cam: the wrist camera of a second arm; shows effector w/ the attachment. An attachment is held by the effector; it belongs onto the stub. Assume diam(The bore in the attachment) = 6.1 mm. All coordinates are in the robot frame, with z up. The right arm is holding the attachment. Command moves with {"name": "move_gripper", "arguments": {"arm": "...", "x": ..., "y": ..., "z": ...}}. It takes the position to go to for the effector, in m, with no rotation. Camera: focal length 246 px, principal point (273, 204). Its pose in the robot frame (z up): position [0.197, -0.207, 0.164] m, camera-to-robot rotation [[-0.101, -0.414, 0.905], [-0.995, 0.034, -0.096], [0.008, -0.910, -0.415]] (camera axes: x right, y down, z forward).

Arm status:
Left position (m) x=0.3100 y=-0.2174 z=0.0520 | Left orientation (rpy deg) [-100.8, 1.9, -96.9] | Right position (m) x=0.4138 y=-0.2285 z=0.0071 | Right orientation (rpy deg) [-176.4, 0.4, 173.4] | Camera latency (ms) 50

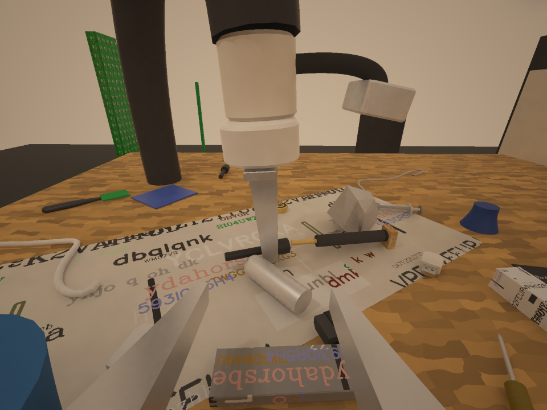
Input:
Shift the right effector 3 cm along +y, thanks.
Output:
{"name": "move_gripper", "arguments": {"arm": "right", "x": 0.4138, "y": -0.1985, "z": 0.0071}}
